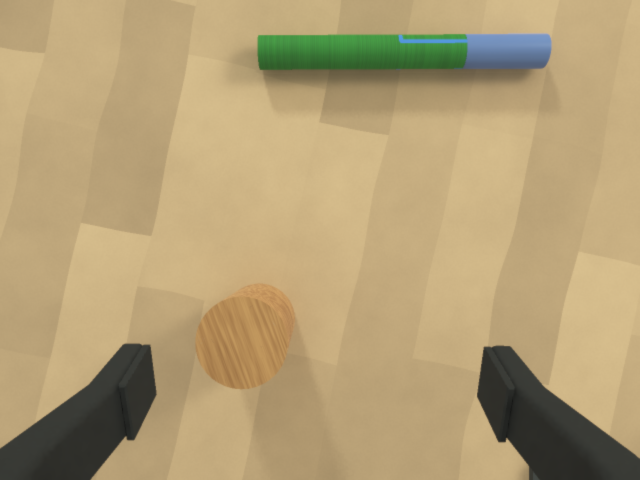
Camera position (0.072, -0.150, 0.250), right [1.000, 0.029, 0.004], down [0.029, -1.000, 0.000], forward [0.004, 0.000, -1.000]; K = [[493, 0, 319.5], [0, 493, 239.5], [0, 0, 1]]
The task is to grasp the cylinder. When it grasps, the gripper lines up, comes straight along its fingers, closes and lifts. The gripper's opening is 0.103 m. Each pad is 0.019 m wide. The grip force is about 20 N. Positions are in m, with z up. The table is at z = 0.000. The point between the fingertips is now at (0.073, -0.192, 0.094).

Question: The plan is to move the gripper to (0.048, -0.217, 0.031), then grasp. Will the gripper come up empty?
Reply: Yes.
